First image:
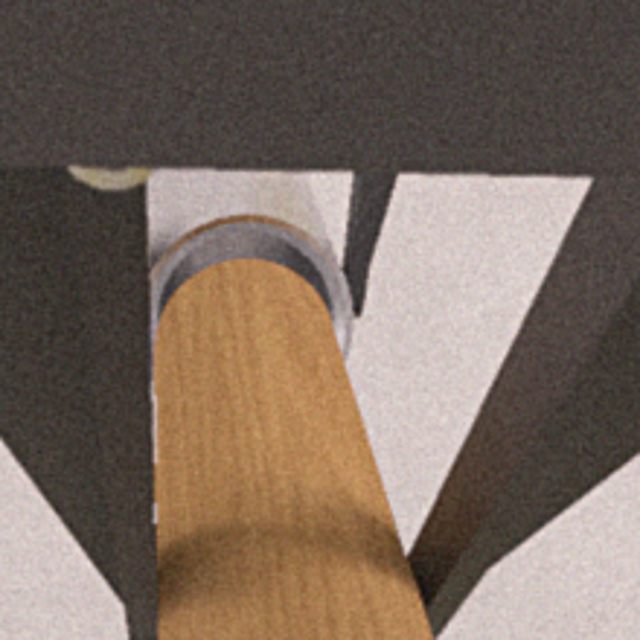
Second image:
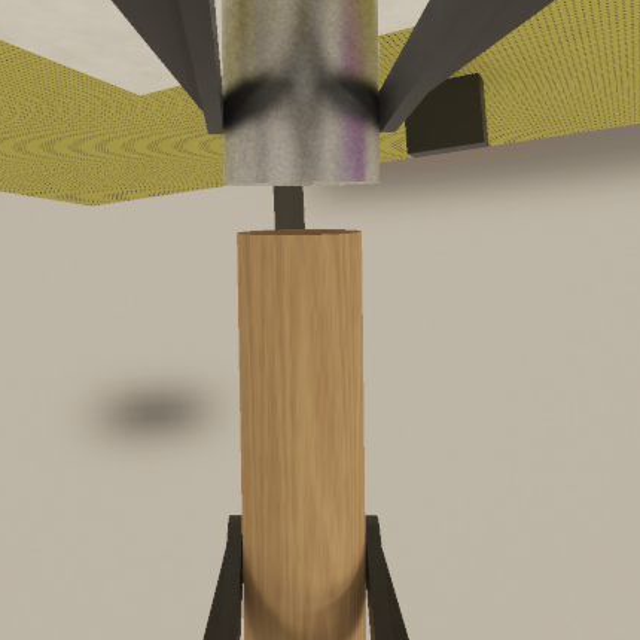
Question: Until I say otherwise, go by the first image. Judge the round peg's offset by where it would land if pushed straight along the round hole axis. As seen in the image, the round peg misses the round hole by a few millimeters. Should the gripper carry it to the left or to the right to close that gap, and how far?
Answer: To the right, 1 mm
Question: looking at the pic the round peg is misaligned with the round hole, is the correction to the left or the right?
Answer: to the right
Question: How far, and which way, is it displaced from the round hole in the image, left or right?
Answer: 1 mm left
